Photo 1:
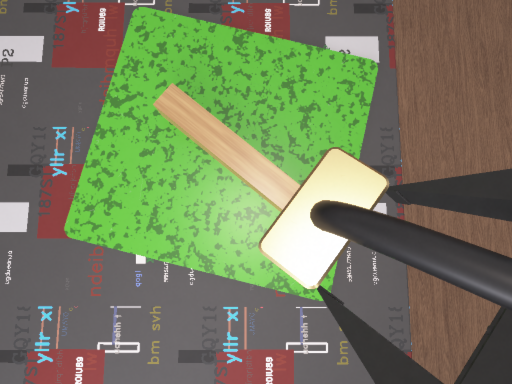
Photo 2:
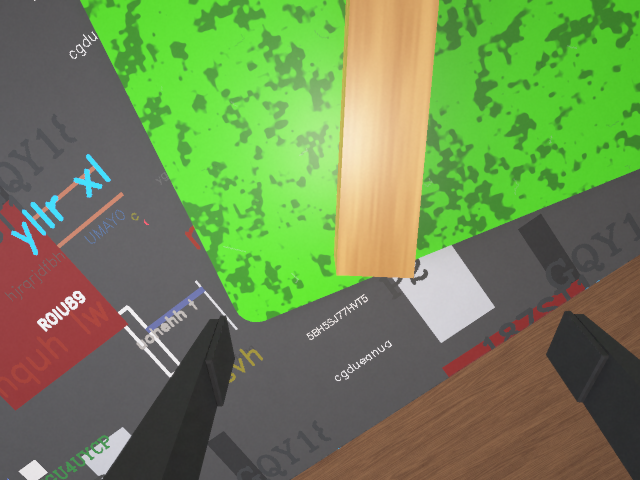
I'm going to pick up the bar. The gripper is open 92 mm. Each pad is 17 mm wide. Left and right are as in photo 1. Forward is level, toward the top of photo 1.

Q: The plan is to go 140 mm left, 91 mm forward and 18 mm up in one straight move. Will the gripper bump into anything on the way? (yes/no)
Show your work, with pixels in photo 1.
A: Path of the gripper's tip: (358, 242) to (184, 126)
Height above the table: 62 mm to 80 mm
Nothing is in the way.
Answer: no
